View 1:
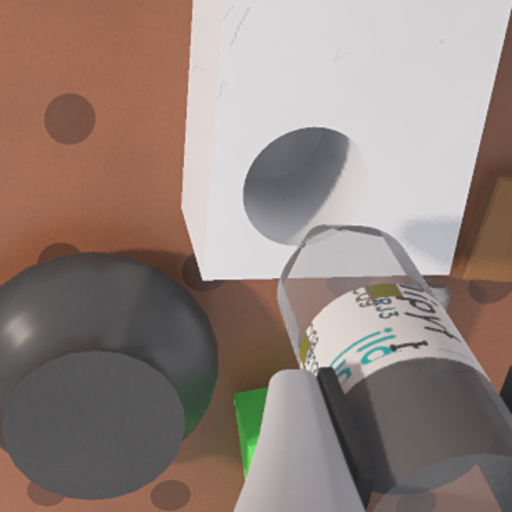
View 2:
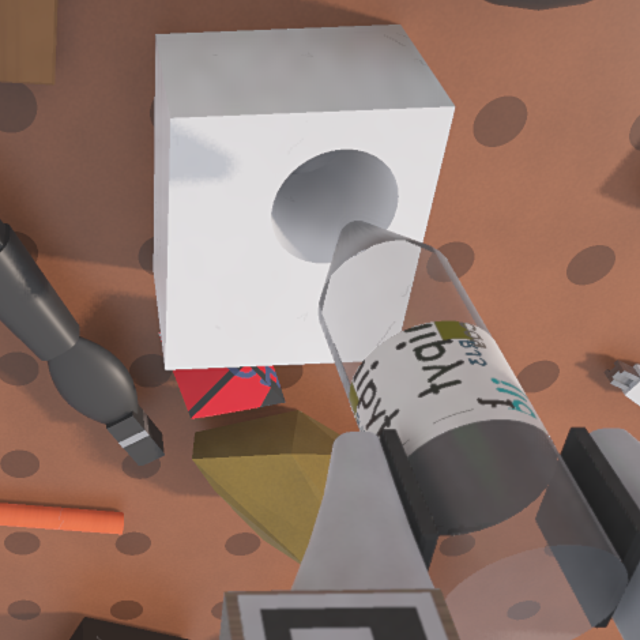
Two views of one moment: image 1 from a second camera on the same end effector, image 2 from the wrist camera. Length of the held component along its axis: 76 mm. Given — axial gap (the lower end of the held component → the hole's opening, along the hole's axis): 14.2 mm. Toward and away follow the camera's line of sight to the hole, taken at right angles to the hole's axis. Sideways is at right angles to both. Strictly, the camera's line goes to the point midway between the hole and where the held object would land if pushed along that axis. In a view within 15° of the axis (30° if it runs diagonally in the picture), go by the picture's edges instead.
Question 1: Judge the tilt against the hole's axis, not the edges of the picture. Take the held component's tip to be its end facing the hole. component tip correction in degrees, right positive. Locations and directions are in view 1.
-2
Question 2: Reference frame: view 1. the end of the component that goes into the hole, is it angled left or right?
right
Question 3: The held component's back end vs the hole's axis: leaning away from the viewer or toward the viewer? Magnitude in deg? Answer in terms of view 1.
toward, 1 degree
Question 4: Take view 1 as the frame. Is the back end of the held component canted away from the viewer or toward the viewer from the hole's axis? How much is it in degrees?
toward, 1 degree
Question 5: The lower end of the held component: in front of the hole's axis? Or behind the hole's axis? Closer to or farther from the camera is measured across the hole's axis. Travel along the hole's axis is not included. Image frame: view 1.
behind
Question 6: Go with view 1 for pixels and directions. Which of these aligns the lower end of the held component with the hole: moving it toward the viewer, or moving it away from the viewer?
toward
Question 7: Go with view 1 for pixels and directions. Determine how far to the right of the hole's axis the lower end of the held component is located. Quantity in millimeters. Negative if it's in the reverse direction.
-2
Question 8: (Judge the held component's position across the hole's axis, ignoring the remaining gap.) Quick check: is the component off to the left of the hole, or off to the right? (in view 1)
It's off to the left.
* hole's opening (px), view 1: [305, 188]
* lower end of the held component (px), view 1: [320, 238]
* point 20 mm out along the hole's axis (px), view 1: [331, 233]
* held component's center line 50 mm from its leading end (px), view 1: [397, 397]
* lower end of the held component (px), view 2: [354, 234]
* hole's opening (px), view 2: [334, 209]
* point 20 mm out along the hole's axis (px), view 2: [359, 271]
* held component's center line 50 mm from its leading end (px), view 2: [452, 441]
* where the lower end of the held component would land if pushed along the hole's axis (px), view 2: [337, 191]
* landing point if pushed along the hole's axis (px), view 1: [302, 206]
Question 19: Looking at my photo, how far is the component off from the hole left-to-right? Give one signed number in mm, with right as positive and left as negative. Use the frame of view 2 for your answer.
+2 mm
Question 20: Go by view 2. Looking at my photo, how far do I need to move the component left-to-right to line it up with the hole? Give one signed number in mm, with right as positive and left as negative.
-2 mm
